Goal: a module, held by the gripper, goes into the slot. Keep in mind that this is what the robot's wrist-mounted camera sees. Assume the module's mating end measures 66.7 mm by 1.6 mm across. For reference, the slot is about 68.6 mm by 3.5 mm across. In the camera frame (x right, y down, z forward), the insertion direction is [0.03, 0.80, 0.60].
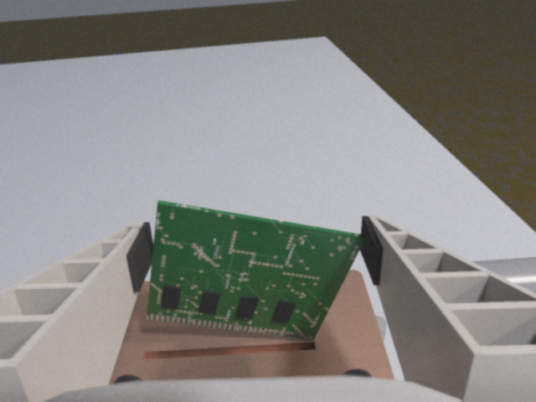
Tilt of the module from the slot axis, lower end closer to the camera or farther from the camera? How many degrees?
3° farther
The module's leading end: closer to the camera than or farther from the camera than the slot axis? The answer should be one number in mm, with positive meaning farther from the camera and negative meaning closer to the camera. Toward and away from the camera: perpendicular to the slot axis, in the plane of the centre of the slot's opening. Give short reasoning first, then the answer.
Lower end at [232, 328], slot at [229, 350]
Gap along the axis ≈ 8.6 mm
Pushed straight in, it lands at [234, 341]
Its miss has a component of 8.2 px farther from the camera
Scale that way ≈ 2.16 px/mm
Offset = 8.2 / 2.16 = 3.8 mm
Answer: 3.8
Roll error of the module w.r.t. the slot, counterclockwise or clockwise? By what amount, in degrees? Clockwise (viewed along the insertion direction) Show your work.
Across its lower end, its midline runs from [150, 318] to [310, 338]
Matched to the slot, that would run from [149, 320] to [310, 336]
So it's rolled about 2° clockwise
Answer: 2° clockwise
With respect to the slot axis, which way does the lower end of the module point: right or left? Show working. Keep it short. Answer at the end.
Lower end at [232, 328]
50 mm back along its center line: [260, 237]
If it were straight, that would be at [220, 233]
The difference has a component of 38.5 px right
At about 3.1 px/mm, that's 38.5 / 3.1 = 12.4 mm
Its upper end leans asin(12.4 / 50) = 14° that way, so its lower end points left
Answer: left
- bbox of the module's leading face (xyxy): [149, 316, 310, 340]
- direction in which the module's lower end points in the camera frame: [-0.23, 0.77, 0.59]
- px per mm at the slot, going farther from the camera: 2.2
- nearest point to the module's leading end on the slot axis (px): [228, 337]
